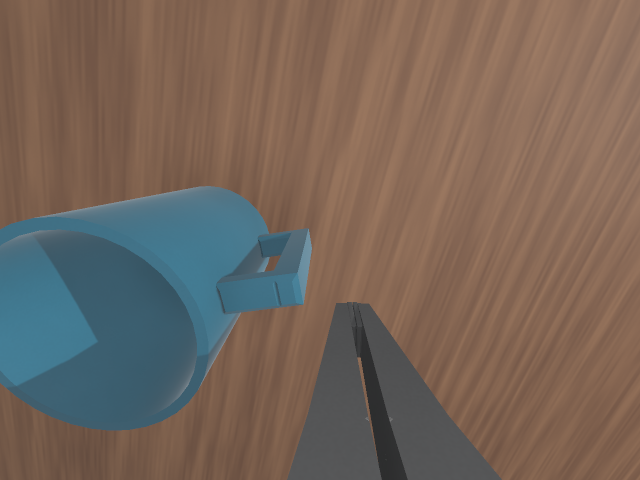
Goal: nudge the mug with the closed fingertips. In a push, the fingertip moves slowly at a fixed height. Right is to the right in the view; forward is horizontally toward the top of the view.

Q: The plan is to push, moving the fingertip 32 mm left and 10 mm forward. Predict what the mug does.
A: It slides, and turns counterclockwise by about 10° (seen from above).

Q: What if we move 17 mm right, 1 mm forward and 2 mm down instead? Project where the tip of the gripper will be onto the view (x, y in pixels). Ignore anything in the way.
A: [395, 310]

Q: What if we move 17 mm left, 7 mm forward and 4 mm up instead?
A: [304, 303]
